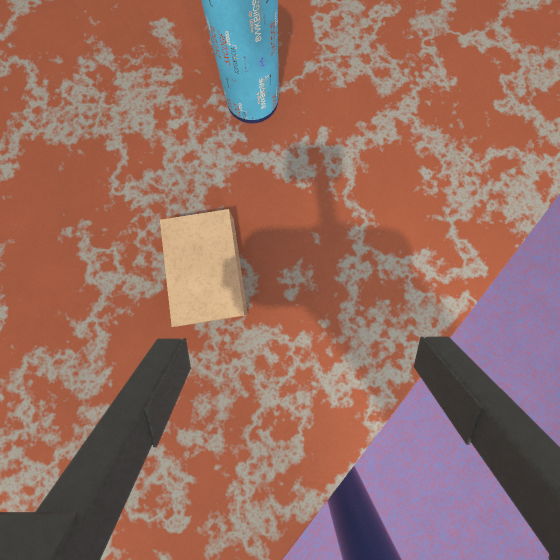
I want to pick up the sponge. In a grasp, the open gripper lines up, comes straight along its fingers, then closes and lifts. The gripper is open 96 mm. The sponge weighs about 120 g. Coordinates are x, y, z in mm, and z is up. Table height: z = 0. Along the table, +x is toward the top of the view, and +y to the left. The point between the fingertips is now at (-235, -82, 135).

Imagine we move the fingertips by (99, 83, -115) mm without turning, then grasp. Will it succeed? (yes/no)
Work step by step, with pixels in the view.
Open fingertips: (142, 221) and (251, 220)
Their height above the table: 21 mm
Way in: clear.
The fingers overlap it by 11 mm from their tips.
Width at the pads: 62 mm
Once gripped, the pads press on it about 5° from head-on.
Weight: about 120 g
Center of mass: (205, 268)
The pads can hold that.
Answer: yes

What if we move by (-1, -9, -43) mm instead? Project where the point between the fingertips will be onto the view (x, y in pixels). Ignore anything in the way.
(312, 343)

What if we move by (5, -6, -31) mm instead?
(308, 334)

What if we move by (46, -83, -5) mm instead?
(479, 249)

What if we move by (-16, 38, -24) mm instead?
(222, 378)

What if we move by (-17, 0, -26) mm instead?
(298, 380)

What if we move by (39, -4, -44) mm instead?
(302, 276)

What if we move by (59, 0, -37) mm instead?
(296, 241)

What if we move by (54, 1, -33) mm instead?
(295, 247)
